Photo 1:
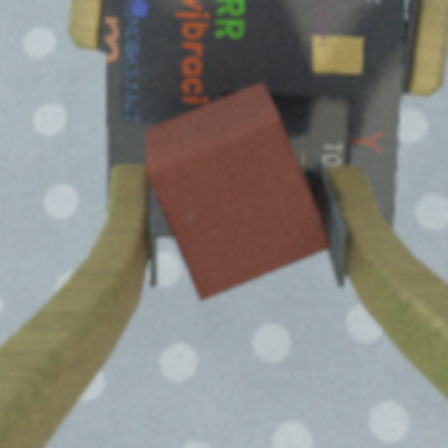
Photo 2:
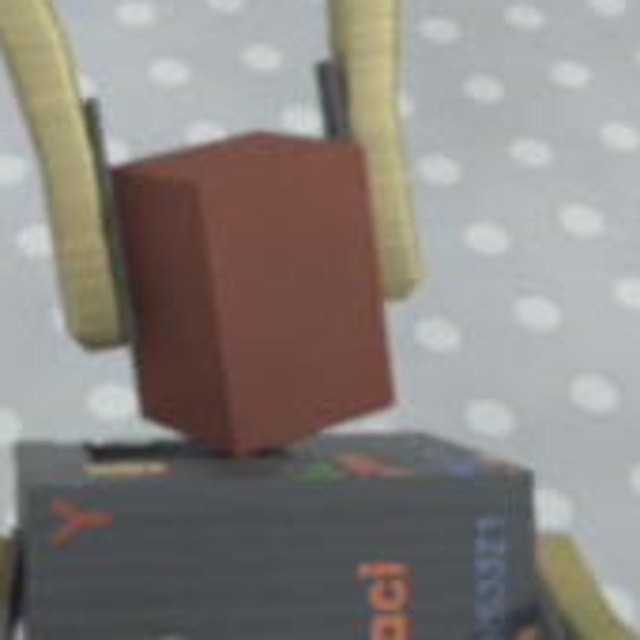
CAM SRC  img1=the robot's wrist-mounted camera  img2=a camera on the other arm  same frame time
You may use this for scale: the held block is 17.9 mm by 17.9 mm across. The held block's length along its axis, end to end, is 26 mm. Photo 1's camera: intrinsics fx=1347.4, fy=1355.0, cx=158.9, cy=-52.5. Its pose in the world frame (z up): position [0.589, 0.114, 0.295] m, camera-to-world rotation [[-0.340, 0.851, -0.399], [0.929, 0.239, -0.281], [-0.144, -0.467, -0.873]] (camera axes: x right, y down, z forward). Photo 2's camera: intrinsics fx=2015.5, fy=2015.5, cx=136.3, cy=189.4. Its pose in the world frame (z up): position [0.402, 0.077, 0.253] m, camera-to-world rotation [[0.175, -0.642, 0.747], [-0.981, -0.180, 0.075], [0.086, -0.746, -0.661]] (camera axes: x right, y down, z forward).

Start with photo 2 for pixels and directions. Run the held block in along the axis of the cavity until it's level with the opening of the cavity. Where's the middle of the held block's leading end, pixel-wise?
[267, 447]
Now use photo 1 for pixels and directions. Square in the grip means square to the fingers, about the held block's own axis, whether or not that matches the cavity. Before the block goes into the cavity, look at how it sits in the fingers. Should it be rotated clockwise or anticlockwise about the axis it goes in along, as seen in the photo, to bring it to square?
It should be rotated clockwise.
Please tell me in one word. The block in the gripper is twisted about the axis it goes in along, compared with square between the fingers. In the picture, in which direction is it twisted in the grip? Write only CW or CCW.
CCW
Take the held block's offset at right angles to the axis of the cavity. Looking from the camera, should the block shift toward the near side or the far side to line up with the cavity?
Near side
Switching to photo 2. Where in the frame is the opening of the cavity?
[184, 450]
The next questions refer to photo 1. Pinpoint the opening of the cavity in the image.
[285, 154]
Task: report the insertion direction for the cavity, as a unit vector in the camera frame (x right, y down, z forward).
[0.14, -0.28, 0.95]
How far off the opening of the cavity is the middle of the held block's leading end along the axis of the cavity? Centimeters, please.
0.3 cm
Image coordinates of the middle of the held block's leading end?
[228, 162]
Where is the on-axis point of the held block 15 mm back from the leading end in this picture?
[234, 188]
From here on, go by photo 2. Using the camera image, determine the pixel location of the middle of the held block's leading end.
[266, 415]
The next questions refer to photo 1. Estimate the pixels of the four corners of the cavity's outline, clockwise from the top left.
[222, 90], [353, 98], [347, 217], [220, 209]
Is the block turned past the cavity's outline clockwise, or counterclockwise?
counterclockwise
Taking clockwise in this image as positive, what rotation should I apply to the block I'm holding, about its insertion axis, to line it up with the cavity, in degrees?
+23.5°
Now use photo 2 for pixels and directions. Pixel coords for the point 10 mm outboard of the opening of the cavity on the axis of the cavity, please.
[182, 345]
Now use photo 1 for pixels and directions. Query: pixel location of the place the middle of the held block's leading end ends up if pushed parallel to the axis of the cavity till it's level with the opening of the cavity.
[230, 153]
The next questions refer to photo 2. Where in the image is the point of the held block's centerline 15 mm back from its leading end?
[245, 264]
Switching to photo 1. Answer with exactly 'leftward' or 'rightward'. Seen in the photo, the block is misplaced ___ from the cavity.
leftward
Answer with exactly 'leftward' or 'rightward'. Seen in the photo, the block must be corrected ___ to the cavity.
rightward
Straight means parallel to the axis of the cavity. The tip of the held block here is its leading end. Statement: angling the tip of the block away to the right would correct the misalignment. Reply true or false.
true
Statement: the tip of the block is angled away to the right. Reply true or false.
false
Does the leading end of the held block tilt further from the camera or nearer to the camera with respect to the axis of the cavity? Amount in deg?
13.3° further
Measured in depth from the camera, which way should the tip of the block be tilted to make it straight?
Toward the camera
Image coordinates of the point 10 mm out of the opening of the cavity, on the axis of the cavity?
[281, 185]
